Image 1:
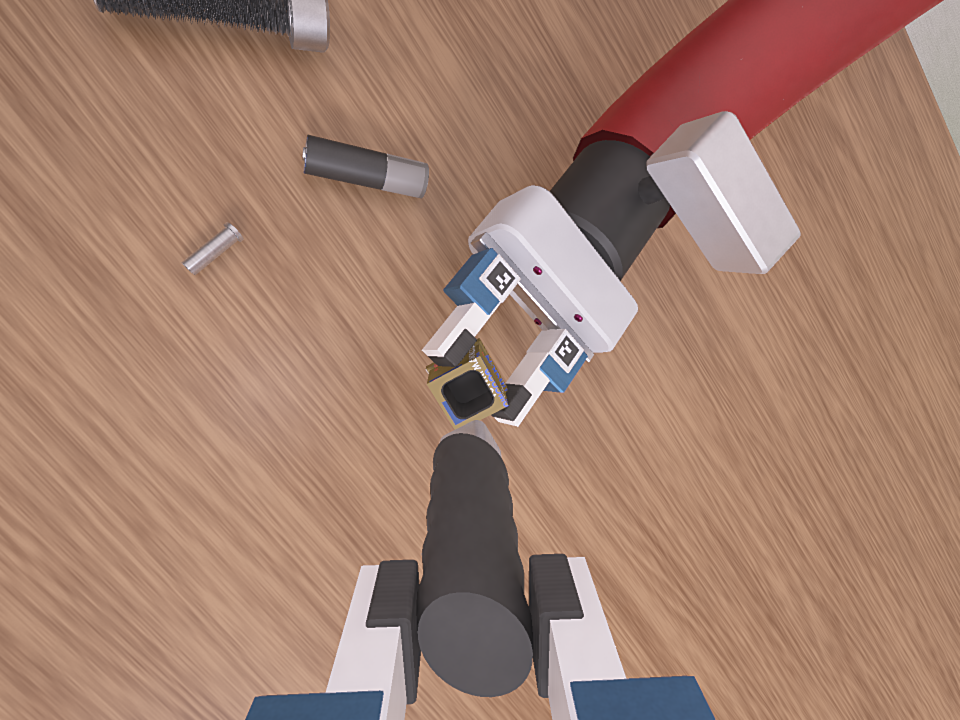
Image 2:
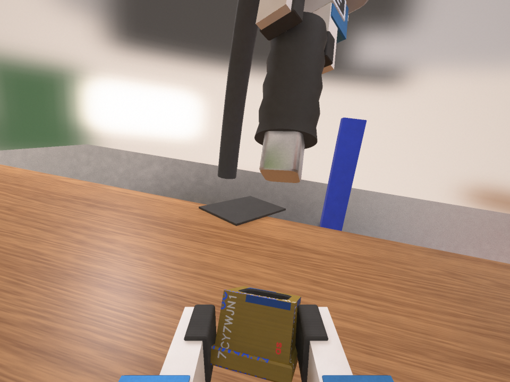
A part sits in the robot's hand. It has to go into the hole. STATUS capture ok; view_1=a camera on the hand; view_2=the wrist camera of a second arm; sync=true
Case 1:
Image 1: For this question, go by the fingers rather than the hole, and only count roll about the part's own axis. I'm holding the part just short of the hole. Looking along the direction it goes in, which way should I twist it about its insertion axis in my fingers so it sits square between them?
Clockwise
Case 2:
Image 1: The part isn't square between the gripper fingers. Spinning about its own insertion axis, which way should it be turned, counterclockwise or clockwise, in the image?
clockwise
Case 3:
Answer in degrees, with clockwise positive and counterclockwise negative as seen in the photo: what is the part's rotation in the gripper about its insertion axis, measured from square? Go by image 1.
-27°
